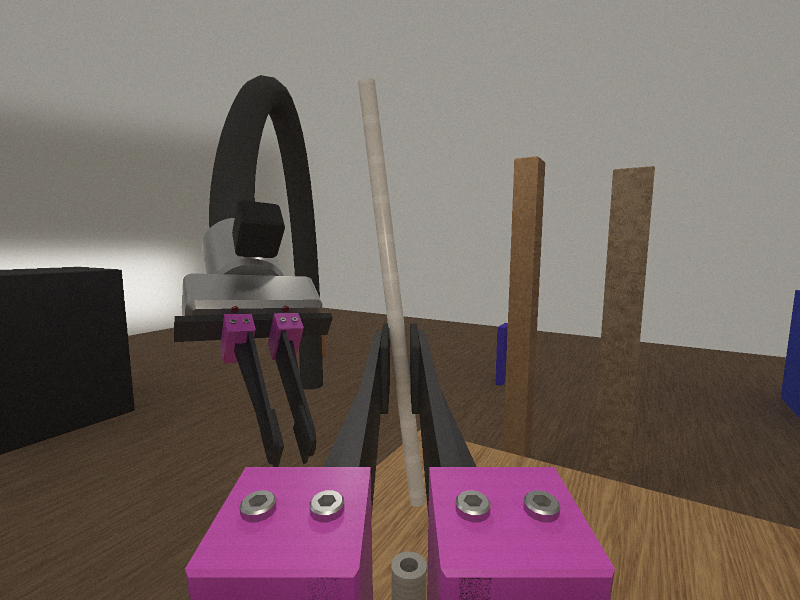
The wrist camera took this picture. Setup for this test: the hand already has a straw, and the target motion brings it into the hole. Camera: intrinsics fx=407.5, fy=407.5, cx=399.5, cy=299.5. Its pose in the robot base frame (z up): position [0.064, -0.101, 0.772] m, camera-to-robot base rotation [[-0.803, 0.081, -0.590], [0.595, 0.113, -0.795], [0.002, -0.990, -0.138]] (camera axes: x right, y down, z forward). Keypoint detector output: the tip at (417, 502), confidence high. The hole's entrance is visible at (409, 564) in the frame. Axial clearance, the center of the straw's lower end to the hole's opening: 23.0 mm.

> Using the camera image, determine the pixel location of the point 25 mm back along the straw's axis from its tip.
(409, 432)
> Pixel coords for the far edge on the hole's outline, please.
(409, 557)
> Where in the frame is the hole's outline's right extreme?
(418, 565)
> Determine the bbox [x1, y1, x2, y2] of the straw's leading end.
[410, 497, 425, 506]
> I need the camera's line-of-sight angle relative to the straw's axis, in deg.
58.4
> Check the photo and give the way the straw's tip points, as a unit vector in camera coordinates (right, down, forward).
[0.12, 0.99, 0.09]
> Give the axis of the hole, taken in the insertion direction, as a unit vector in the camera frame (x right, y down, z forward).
[0.00, 0.99, 0.14]
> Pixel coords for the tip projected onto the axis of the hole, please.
(409, 504)
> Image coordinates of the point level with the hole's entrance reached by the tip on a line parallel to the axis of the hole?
(417, 562)
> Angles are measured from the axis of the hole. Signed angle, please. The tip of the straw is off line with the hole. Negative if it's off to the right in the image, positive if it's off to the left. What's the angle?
-7.1°
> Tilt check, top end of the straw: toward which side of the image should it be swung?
Right
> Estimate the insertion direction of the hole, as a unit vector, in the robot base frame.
[0.00, 0.00, -1.00]
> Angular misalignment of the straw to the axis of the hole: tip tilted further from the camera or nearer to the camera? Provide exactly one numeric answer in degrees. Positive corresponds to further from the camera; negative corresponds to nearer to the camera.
-2.5
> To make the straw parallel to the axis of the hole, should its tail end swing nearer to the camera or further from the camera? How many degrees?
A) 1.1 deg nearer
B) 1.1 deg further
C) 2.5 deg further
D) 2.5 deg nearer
D
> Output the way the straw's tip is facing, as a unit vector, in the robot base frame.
[-0.07, 0.11, -0.99]
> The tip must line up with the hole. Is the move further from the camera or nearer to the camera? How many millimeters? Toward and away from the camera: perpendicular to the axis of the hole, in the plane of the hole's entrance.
1.3 mm nearer
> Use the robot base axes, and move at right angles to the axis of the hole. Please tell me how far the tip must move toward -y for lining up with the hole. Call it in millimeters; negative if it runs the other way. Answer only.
+0.8
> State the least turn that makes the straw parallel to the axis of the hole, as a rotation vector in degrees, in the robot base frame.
[-6, -4, 0]
